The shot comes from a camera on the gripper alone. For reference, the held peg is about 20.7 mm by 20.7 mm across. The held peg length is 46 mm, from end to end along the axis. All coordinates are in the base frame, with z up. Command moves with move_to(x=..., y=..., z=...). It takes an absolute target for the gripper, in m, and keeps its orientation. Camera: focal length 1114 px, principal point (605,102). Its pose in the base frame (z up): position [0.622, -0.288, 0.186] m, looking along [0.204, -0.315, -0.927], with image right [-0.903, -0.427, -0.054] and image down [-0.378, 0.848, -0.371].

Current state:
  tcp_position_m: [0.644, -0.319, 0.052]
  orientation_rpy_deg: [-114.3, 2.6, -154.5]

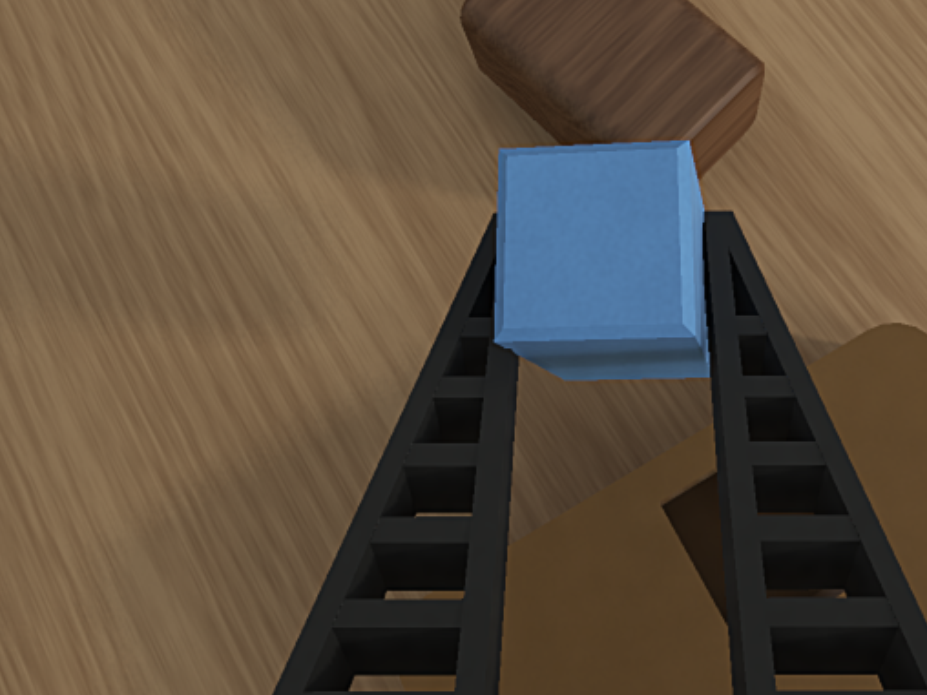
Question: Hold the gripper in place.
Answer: move_to(x=0.644, y=-0.319, z=0.052)

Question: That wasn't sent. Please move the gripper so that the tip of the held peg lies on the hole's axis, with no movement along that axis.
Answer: move_to(x=0.615, y=-0.299, z=0.052)
